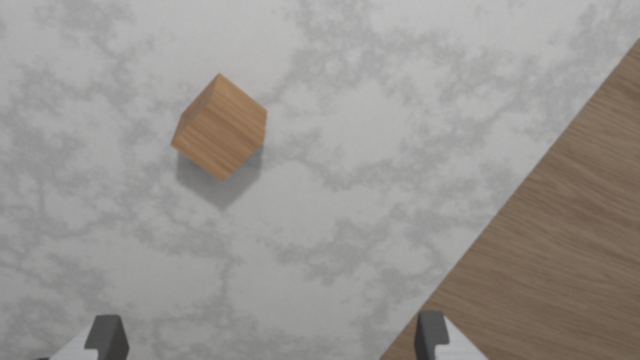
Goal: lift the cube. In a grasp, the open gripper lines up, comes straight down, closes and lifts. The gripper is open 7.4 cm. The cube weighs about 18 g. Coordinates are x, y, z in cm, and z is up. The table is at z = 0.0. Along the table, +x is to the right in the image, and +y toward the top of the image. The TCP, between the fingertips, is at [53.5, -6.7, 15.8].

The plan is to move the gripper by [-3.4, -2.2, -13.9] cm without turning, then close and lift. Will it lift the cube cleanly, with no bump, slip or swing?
Yes.

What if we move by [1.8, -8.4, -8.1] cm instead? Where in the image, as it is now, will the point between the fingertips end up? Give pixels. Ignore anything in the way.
[329, 311]
